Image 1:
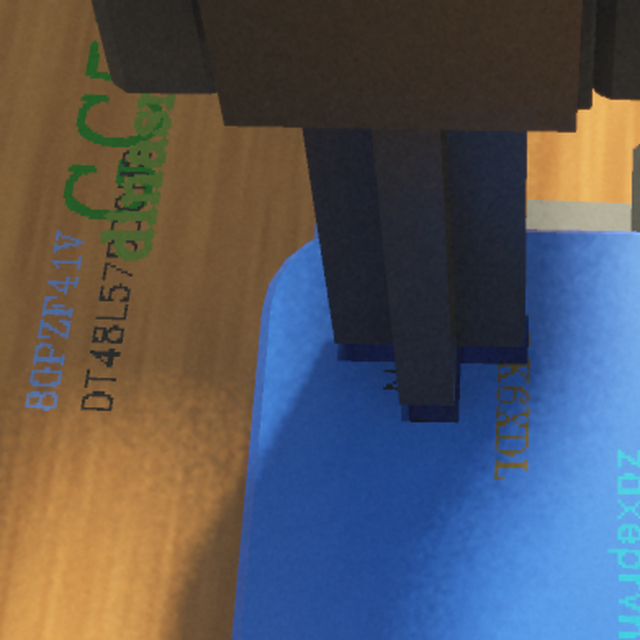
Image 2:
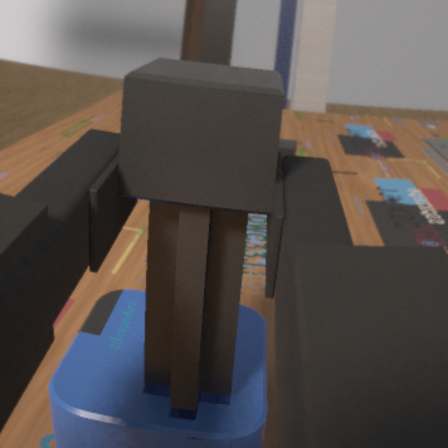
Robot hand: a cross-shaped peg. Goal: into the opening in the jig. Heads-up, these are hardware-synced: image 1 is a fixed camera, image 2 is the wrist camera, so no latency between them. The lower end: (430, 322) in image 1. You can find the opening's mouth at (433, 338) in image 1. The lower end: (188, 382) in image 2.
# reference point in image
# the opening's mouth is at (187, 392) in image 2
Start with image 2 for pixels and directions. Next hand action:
It's lined up and straight, so guide it straight in.
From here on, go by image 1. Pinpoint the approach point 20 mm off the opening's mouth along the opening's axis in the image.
(427, 247)
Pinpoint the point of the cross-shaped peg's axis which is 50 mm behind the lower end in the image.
(412, 56)
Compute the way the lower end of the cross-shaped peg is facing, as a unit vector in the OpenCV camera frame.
[-0.01, 0.48, 0.88]
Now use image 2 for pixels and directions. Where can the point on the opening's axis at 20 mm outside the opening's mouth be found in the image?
(190, 335)
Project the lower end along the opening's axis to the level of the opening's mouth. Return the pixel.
(188, 392)
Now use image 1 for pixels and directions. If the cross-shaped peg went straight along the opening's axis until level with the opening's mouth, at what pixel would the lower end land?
(431, 337)
